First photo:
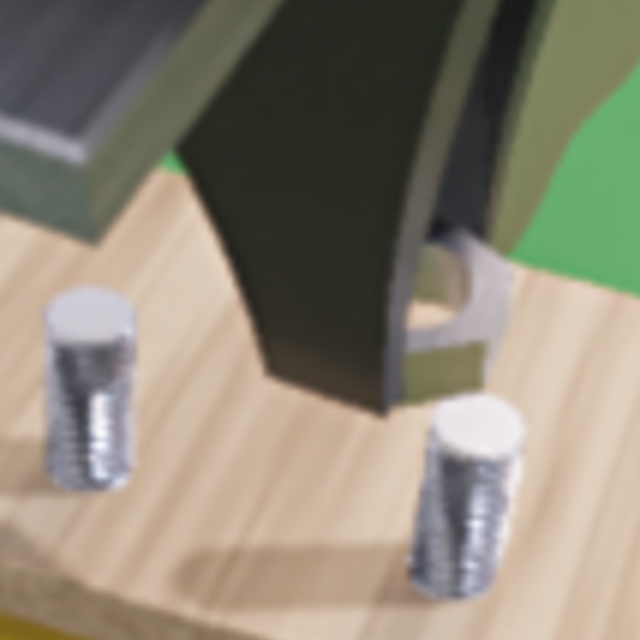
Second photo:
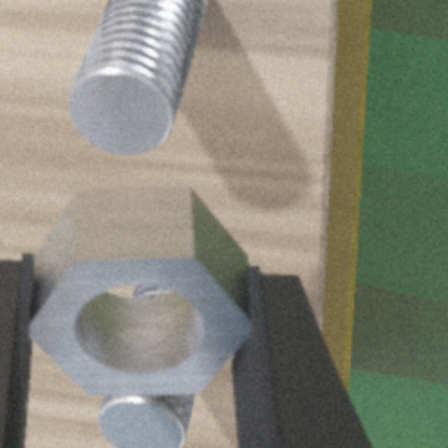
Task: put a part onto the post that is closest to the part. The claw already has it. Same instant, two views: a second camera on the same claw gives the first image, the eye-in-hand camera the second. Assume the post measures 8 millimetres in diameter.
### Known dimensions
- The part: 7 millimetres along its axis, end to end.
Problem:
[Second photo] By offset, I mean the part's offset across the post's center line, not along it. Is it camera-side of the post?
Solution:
No.

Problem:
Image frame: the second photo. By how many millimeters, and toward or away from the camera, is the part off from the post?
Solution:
4.4 mm away from the camera.

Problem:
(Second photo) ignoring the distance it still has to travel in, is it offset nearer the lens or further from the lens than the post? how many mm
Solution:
further from the lens, 4.4 mm

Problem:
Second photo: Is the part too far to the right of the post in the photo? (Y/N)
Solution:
Y

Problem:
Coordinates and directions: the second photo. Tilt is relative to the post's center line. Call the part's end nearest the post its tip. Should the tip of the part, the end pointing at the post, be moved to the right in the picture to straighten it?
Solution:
Yes

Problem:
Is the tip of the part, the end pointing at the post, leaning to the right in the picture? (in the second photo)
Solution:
No

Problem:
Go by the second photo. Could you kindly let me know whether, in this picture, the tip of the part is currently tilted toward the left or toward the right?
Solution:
The tip is tilted toward the left.
